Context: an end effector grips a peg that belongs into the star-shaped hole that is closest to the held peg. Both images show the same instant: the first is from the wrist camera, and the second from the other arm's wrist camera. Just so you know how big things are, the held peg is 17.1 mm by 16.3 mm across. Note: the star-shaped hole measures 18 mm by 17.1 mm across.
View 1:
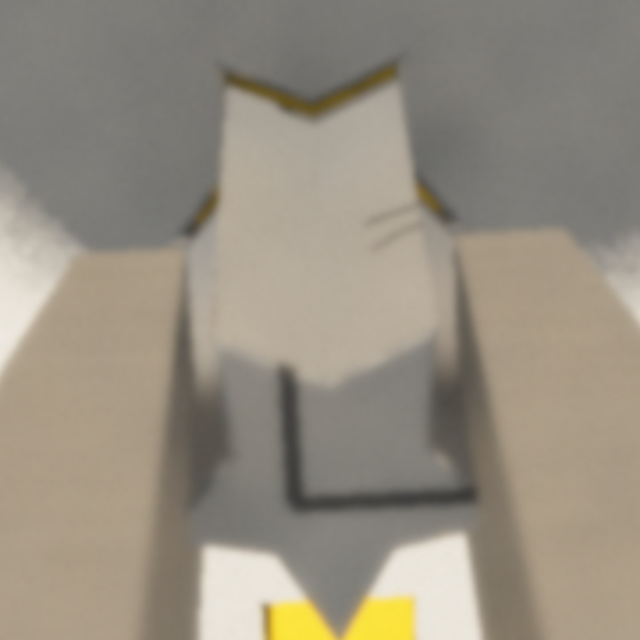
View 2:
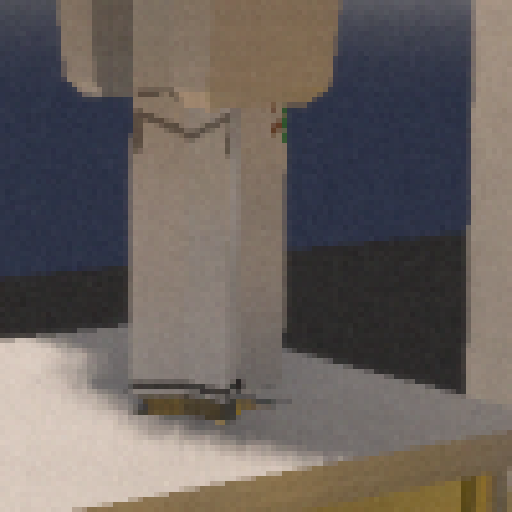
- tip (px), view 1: (317,194)
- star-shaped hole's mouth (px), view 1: (317,187)
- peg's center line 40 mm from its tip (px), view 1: (328,416)
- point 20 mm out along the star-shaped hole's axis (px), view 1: (320,284)
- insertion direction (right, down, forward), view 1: [-0.01, -0.47, 0.88]
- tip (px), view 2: (197,387)
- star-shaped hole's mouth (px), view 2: (197,402)
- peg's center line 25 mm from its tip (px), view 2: (200,156)
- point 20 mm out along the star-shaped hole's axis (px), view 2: (199,218)
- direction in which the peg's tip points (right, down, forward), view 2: [0.00, 0.99, 0.10]
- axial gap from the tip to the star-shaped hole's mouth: 1.6 mm
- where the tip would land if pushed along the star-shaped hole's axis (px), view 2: (197,402)
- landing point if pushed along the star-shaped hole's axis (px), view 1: (317,187)
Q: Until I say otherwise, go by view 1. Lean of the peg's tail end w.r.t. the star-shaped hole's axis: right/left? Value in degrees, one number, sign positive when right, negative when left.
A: 0
